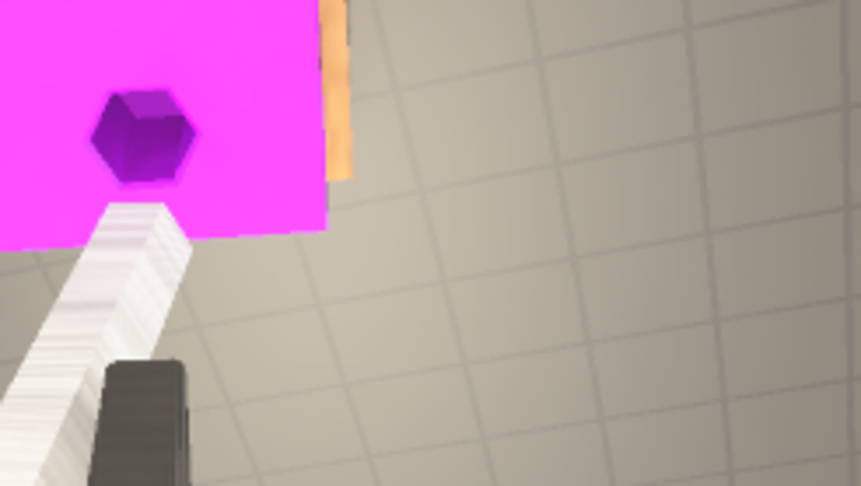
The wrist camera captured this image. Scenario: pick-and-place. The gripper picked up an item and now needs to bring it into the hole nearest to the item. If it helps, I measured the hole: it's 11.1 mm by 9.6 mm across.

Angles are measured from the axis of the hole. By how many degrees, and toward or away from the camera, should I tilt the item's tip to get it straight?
2 degrees, toward the camera.
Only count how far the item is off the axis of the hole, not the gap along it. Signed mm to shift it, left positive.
2.0 mm
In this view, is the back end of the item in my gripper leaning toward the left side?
Yes
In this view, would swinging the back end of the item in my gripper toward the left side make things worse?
Yes
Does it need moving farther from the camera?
No.
